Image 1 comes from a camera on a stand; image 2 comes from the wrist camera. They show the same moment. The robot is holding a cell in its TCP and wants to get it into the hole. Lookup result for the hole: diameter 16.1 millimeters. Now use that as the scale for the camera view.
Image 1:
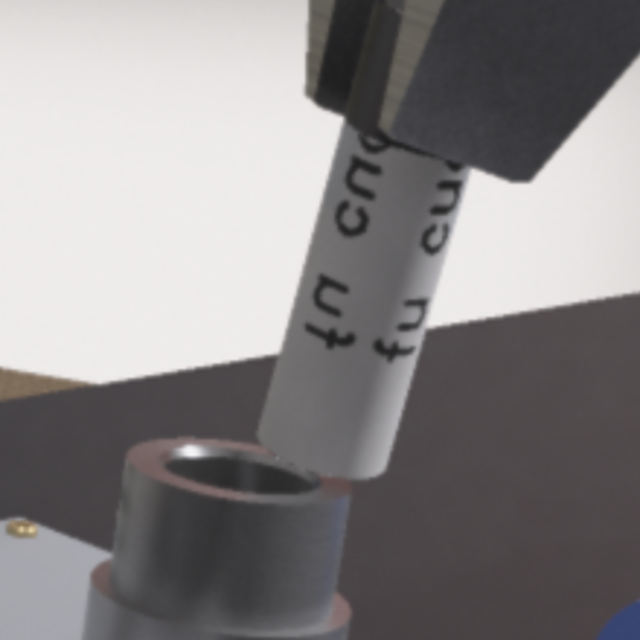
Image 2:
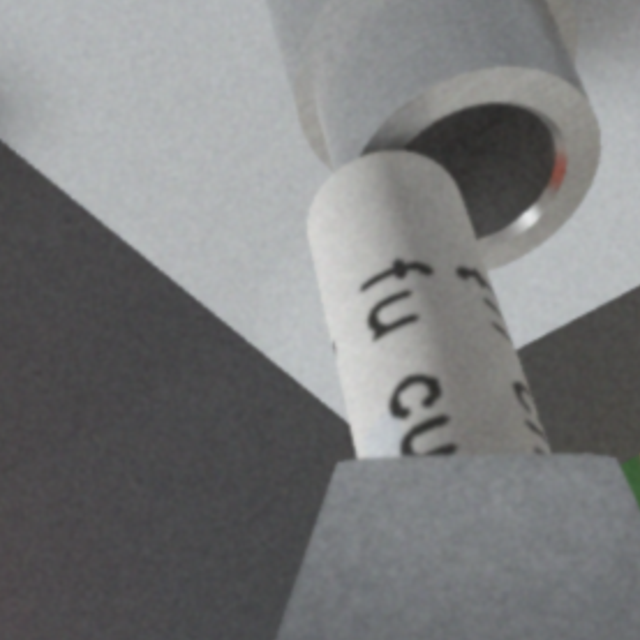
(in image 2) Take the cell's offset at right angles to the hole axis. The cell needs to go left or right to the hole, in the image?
Right
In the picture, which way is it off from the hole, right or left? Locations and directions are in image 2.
left
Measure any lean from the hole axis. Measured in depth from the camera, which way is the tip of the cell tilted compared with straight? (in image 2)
Away from the camera
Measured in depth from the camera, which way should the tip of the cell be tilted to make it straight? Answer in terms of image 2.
Toward the camera
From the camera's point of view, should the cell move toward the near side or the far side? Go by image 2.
Toward the far side.
